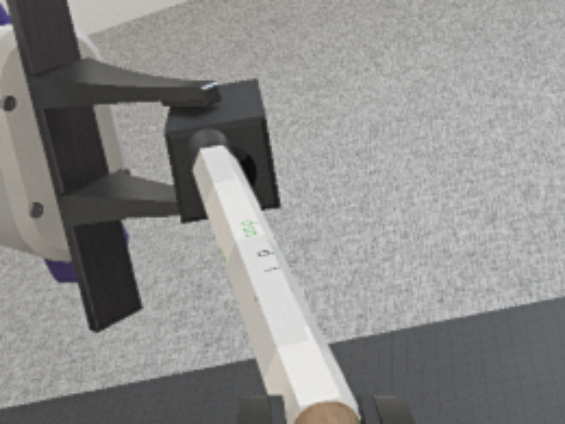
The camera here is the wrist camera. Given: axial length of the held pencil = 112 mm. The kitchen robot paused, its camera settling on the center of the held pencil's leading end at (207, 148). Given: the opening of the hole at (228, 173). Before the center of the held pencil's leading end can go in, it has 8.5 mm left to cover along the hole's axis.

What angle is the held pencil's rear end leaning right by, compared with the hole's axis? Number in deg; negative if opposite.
8.1
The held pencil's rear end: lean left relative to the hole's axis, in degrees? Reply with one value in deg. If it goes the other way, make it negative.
-8.1
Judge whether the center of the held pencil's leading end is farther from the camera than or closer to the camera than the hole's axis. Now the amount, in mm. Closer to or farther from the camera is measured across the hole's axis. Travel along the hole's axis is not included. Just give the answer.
closer, 9 mm
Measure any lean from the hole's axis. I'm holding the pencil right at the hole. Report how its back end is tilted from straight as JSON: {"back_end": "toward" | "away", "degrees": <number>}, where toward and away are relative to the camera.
{"back_end": "away", "degrees": 2.1}
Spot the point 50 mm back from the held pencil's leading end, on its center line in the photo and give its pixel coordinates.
(248, 246)
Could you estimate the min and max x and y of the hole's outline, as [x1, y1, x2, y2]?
[200, 145, 257, 199]
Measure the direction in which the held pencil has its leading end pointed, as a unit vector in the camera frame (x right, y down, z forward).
[-0.13, -0.21, 0.97]
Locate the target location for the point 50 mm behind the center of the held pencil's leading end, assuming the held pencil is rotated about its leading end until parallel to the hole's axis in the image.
(204, 237)
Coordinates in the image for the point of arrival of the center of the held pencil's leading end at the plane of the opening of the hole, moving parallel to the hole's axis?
(207, 137)
